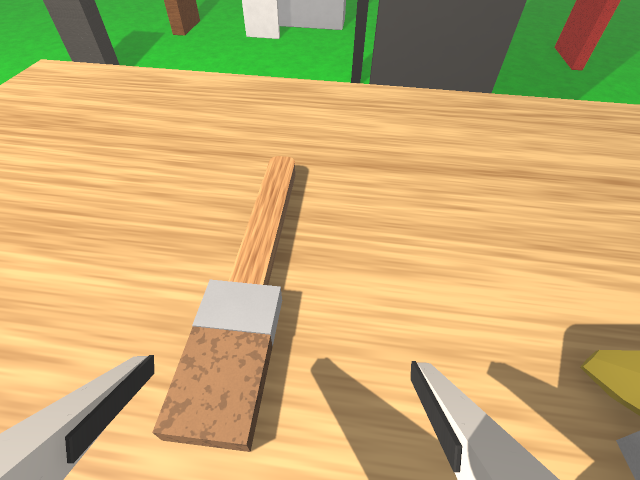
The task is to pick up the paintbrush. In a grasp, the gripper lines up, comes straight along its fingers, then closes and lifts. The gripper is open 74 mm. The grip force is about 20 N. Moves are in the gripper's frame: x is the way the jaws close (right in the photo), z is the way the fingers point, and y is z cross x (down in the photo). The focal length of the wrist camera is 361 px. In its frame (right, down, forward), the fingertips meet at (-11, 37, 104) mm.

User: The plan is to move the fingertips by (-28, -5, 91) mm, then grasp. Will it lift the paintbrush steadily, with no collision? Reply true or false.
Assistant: true
